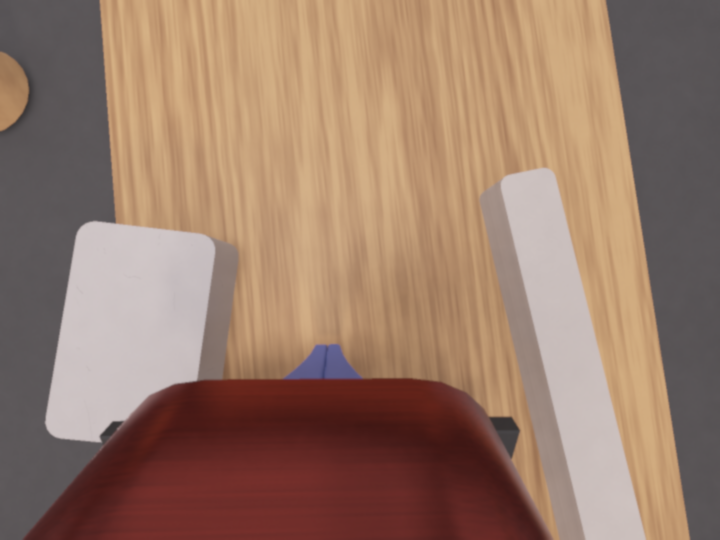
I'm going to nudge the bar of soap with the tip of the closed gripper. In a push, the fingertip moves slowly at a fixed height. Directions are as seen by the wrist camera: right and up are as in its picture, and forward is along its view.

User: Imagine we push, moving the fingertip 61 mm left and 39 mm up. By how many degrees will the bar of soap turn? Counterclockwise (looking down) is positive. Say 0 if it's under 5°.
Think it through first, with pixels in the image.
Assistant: The push goes from [327, 348] to [193, 263].
In the image, it goes mostly left.
The center of mass is at [153, 328]. Projected to the push's height, it's at [165, 326].
The push's line passes above the center of mass.
Pushing left, above the center of mass, turns it counterclockwise.
Answer: 32
